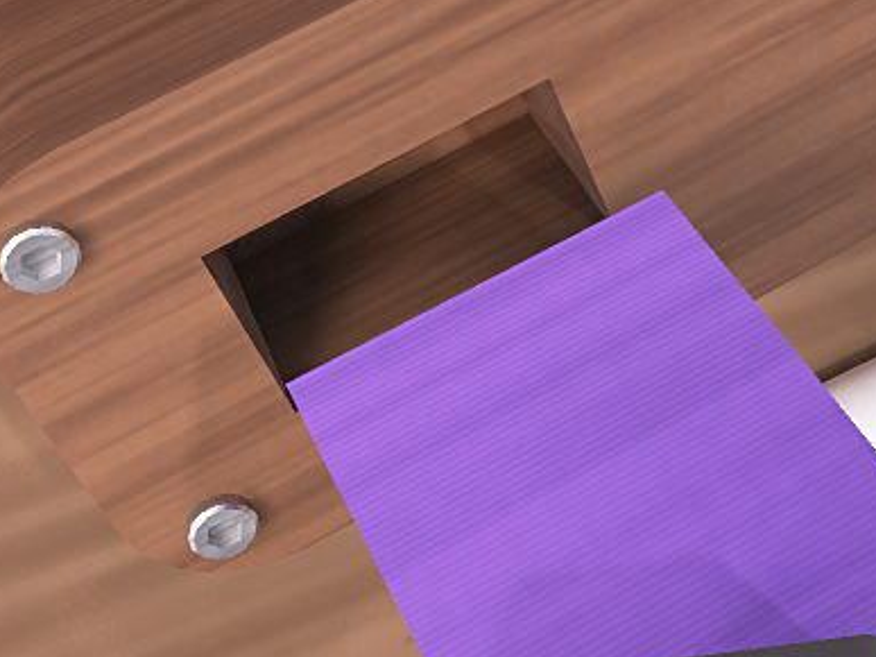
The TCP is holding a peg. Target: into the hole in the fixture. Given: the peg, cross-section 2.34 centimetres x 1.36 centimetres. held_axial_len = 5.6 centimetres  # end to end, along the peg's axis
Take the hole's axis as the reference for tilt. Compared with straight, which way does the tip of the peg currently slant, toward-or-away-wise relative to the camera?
Toward the camera
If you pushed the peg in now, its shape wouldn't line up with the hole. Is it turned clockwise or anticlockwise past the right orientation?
It's turned clockwise past it.
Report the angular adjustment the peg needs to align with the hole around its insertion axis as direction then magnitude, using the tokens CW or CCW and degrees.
CCW 2
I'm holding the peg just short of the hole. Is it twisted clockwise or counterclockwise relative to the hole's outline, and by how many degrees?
Clockwise, 2 degrees.
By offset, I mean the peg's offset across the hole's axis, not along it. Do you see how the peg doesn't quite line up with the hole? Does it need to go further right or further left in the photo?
It needs to go further left.
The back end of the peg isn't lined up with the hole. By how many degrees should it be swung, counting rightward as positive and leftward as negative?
-2°
